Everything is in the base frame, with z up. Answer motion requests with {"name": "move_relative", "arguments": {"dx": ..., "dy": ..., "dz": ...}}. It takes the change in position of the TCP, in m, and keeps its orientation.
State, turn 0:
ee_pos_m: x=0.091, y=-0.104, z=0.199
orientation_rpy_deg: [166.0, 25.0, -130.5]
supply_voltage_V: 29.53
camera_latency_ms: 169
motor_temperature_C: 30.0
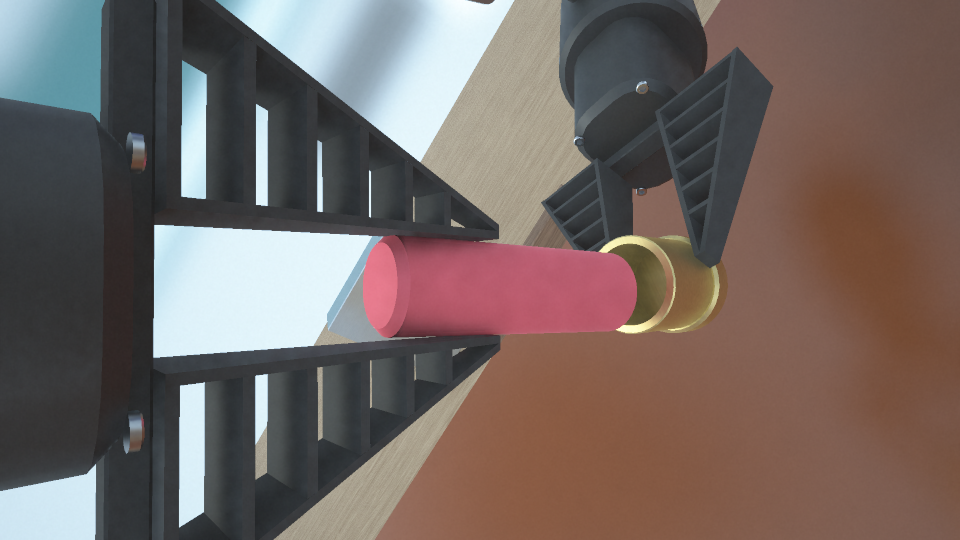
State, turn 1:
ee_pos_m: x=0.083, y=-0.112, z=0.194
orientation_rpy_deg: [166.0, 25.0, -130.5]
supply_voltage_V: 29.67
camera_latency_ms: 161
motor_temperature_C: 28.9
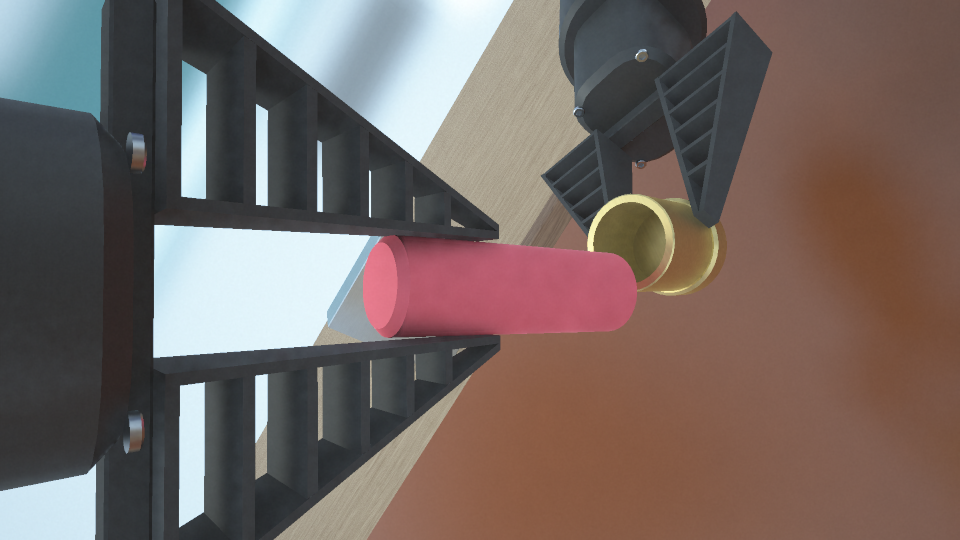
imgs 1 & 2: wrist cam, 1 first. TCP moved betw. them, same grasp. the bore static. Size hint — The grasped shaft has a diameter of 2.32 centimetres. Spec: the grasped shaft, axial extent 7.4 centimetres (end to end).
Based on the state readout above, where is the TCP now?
x=0.083, y=-0.112, z=0.194
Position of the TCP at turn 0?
x=0.091, y=-0.104, z=0.199
